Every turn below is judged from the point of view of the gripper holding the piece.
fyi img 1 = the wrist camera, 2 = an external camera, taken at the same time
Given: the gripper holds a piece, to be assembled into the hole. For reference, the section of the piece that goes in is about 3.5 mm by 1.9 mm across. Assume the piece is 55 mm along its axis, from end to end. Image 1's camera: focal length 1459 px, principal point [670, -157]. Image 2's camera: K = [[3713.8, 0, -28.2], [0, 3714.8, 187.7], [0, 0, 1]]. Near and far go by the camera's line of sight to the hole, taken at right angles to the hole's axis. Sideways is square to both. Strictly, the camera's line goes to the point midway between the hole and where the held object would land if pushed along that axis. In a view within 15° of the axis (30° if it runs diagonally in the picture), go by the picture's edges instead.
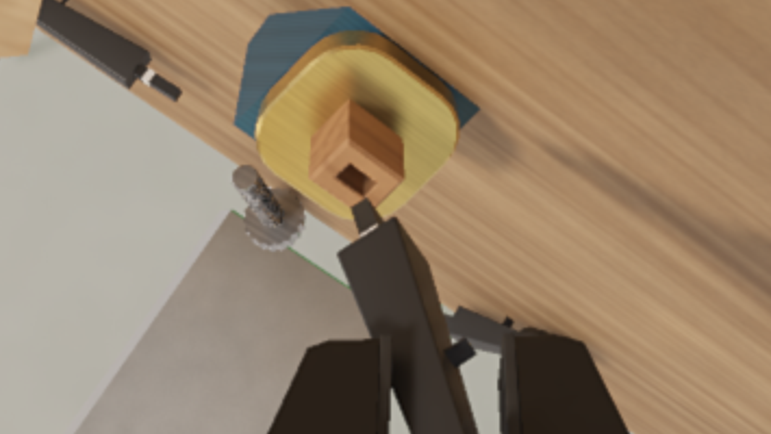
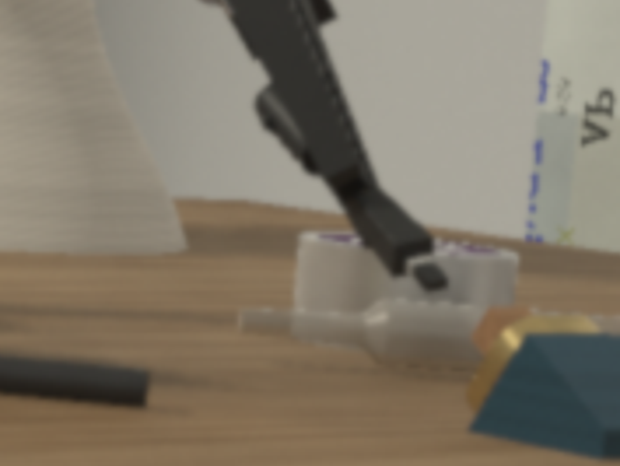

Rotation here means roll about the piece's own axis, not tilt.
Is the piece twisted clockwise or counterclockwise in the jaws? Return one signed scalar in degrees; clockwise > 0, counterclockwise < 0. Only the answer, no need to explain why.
-31.5
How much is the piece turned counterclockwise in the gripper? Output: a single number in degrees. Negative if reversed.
31.5
